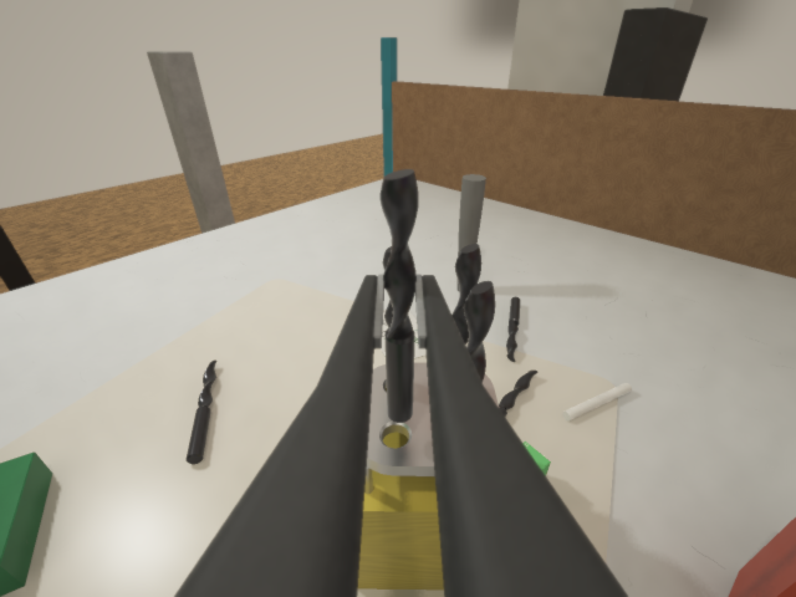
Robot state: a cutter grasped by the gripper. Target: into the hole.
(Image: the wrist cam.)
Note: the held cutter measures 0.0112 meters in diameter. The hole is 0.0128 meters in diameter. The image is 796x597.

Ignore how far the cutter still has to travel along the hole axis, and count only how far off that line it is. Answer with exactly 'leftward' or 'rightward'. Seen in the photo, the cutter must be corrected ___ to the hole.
leftward
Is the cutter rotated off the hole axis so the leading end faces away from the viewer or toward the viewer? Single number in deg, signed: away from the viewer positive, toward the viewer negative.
3
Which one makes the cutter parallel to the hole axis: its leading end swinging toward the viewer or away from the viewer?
Toward
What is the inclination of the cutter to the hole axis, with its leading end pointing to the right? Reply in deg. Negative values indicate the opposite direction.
0
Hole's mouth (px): [395, 434]
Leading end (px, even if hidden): [400, 413]
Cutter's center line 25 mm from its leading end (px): [400, 374]
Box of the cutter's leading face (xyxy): [389, 405, 410, 422]
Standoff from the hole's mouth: 13.8 mm
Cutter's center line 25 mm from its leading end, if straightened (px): [399, 371]
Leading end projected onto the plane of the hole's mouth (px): [400, 433]
